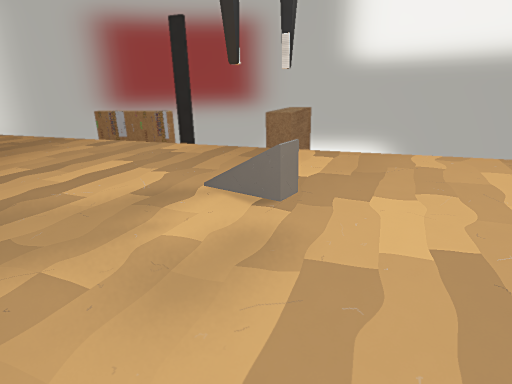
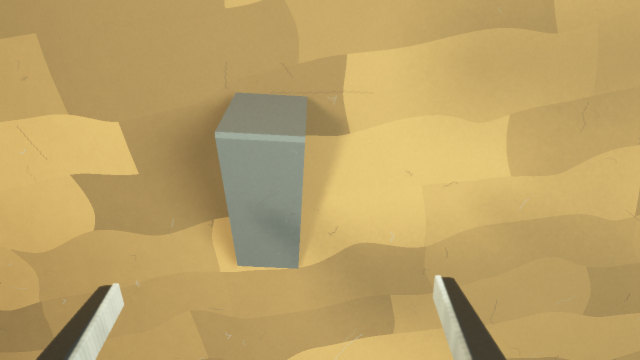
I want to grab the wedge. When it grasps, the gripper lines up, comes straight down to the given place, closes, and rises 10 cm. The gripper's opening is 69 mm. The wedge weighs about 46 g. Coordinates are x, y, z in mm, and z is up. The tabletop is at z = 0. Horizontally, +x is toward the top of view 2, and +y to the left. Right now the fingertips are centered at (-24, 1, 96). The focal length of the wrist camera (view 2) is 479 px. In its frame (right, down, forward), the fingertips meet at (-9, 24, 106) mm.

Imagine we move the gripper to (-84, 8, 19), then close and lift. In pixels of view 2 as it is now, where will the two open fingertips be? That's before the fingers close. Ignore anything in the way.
(199, 287) and (363, 283)

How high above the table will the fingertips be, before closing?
19 mm

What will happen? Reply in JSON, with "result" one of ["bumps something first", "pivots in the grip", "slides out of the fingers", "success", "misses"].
{"result": "misses"}

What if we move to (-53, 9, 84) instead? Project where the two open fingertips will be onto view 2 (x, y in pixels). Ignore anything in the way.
(129, 349) and (385, 343)

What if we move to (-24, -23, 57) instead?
(253, 206) and (487, 200)

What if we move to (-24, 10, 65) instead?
(130, 221) and (377, 215)
